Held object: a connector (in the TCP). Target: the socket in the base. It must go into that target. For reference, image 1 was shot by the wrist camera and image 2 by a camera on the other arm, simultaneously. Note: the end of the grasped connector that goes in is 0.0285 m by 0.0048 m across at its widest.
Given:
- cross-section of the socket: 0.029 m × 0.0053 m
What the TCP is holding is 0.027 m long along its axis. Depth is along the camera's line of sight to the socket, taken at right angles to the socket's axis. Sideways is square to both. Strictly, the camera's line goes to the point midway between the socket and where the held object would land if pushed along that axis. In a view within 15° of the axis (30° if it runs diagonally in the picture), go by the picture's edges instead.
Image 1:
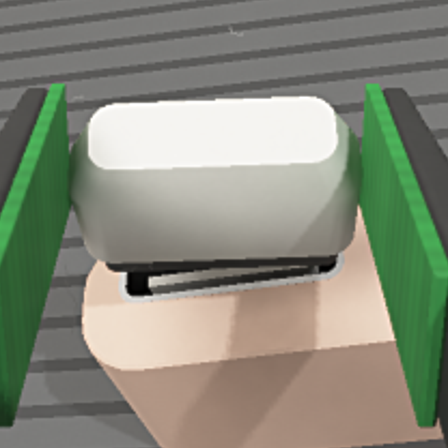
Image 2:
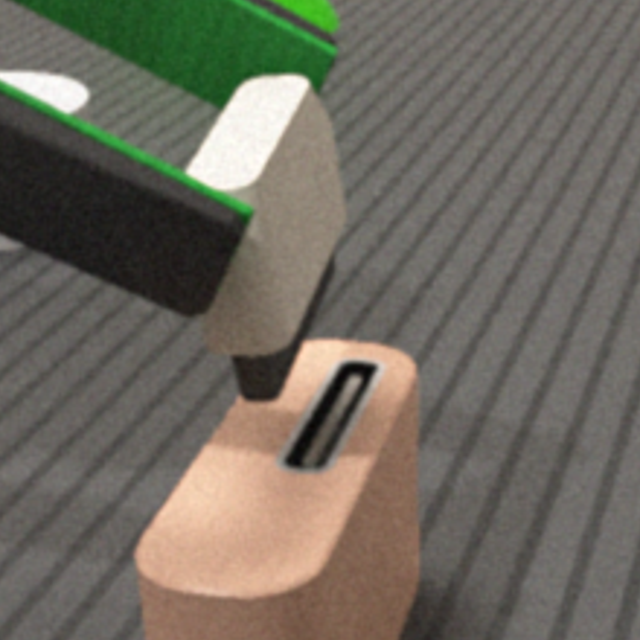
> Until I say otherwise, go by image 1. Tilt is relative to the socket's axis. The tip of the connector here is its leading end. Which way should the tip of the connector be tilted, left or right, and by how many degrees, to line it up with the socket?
Right, 9 degrees
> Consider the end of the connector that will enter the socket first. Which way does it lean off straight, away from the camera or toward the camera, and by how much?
Away from the camera, 8°
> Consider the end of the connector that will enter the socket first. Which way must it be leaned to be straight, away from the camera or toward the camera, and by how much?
Toward the camera, 8°
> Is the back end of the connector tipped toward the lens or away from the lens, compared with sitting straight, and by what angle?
Toward the lens, 8°
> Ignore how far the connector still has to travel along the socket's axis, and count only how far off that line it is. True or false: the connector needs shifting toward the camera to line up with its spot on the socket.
False
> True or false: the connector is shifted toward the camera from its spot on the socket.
True
